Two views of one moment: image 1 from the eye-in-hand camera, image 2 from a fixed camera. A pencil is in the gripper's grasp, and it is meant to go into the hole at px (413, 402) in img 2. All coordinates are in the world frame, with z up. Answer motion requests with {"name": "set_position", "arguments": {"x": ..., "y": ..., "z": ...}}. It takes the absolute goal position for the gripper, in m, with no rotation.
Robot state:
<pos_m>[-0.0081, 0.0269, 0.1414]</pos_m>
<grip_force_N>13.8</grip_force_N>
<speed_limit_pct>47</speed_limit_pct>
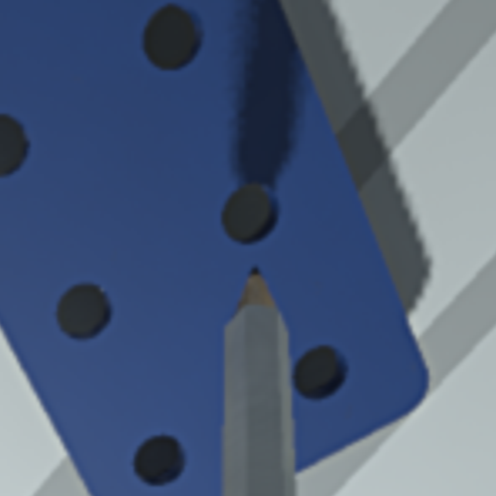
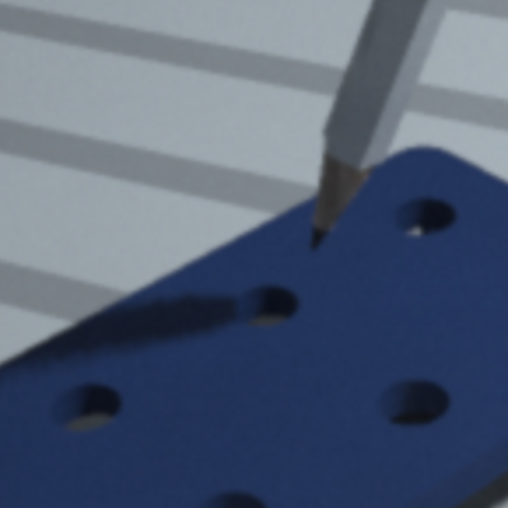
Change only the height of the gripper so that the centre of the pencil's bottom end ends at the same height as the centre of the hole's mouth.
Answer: {"name": "set_position", "arguments": {"x": -0.0081, "y": 0.0269, "z": 0.1317}}
